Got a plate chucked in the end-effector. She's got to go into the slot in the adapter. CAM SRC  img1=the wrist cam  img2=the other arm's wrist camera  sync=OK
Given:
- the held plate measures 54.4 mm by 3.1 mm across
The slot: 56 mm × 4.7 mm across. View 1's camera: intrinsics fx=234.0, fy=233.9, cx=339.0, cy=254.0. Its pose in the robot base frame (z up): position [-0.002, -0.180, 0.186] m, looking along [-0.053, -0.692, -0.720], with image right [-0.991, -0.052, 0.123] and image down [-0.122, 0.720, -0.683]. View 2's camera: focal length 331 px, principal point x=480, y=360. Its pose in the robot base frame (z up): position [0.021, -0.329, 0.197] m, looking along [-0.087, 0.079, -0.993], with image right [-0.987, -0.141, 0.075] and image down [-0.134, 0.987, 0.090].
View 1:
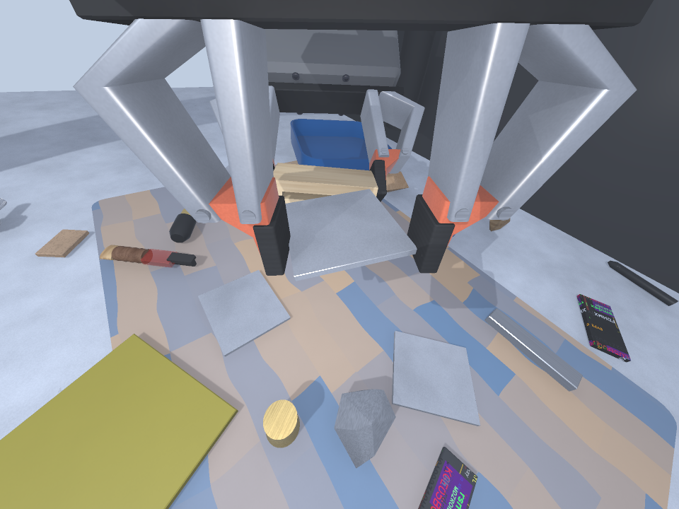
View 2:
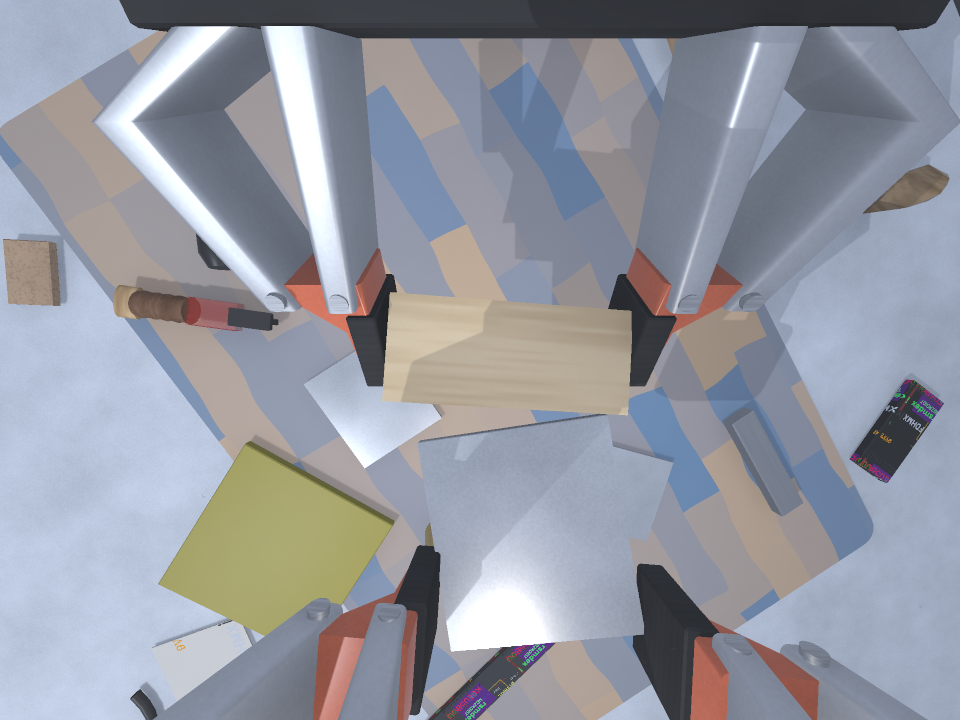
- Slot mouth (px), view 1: x=326, y=198
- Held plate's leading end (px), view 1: x=327, y=198
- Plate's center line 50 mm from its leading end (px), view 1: x=351, y=248
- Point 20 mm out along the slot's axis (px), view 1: x=326, y=214
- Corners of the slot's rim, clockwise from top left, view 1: x=282, y=191, x=370, y=198, x=368, y=204, x=282, y=198
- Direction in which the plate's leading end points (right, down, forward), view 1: [-0.26, -0.64, 0.73]
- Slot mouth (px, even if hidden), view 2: x=508, y=404
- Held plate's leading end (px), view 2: x=509, y=427
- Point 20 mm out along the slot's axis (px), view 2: x=504, y=472
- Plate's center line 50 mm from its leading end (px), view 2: x=538, y=601
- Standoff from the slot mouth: 6.3 mm
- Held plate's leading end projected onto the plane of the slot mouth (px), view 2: x=511, y=406
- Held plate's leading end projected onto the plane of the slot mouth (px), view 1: x=327, y=193
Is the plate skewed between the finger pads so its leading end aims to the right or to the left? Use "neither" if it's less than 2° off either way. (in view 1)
Left
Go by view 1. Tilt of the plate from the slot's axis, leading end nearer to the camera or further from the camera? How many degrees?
0°
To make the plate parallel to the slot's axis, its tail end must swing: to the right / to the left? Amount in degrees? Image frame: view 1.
Left, 13°
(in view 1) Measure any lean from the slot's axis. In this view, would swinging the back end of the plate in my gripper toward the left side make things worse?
No
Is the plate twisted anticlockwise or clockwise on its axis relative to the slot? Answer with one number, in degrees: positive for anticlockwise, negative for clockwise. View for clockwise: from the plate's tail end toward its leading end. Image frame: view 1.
9
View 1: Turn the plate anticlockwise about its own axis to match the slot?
No
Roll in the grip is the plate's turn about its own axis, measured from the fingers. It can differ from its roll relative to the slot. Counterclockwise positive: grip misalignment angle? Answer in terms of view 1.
+3°
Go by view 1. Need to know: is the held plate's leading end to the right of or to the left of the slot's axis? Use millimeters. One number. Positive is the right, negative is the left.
0.5
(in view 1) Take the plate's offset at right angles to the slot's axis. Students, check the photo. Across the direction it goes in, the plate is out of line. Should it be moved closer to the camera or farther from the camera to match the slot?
Farther
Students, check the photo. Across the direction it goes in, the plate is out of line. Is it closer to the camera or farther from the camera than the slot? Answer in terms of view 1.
Closer
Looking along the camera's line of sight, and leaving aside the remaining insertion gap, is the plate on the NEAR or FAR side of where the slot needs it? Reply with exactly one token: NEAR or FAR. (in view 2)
NEAR
